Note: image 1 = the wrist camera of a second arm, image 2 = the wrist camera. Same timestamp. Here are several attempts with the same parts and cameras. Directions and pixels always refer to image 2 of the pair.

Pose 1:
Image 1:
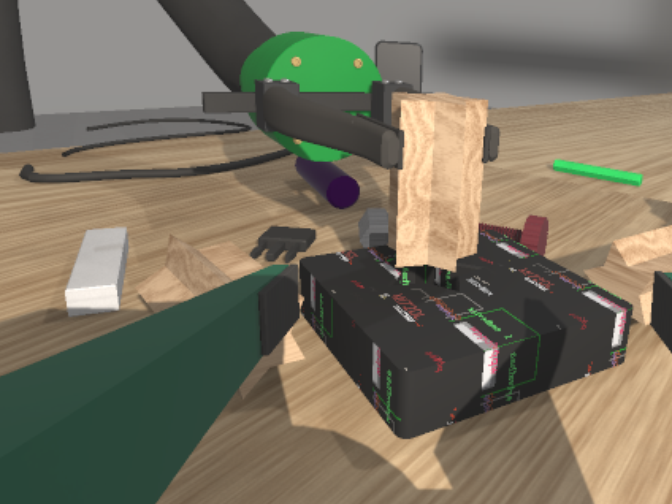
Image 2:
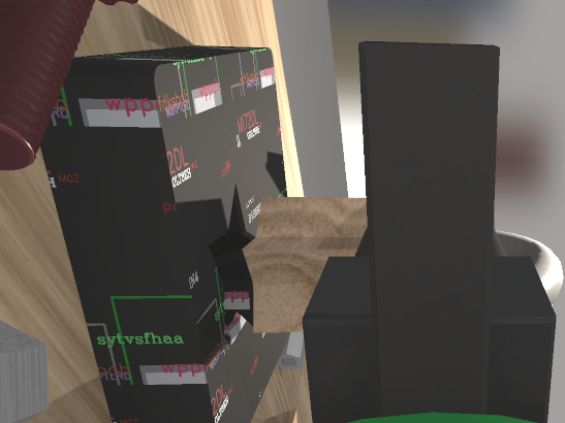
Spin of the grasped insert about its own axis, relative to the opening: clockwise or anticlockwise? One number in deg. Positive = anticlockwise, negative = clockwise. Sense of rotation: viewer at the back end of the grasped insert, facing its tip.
0
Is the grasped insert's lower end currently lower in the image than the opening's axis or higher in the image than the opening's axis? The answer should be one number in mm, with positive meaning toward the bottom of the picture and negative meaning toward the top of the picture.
0.0
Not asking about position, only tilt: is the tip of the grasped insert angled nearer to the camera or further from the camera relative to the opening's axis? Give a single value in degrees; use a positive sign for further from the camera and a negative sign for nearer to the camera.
0
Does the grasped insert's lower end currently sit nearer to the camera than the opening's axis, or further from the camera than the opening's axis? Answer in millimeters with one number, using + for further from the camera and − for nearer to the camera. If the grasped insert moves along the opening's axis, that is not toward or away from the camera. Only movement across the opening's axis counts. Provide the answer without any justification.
0.0
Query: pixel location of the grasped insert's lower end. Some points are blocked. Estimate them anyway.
[263, 268]
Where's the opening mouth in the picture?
[238, 268]

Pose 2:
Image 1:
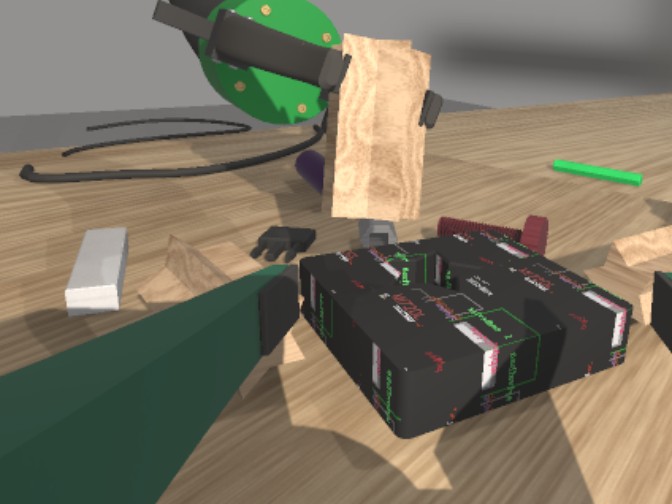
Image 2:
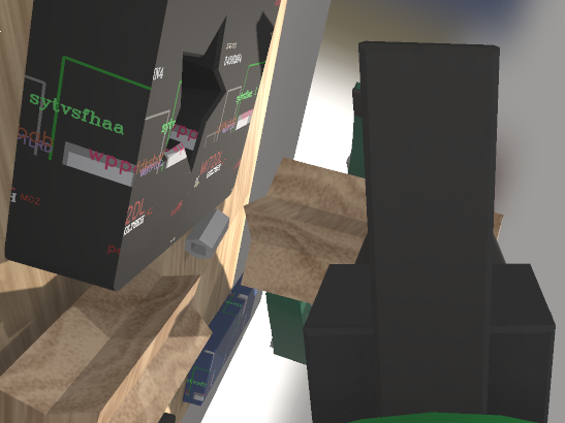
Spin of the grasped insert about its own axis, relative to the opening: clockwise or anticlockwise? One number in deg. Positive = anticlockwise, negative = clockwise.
+7
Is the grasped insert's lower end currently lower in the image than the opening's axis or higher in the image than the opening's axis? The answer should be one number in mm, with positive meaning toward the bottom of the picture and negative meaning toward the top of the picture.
+26.0
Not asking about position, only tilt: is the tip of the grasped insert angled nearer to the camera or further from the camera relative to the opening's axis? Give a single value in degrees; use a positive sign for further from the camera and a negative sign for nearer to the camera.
+14
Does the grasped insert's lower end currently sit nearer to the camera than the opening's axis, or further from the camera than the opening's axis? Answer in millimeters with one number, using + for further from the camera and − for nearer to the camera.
+6.1
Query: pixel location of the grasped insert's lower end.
[269, 225]
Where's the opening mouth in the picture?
[199, 100]
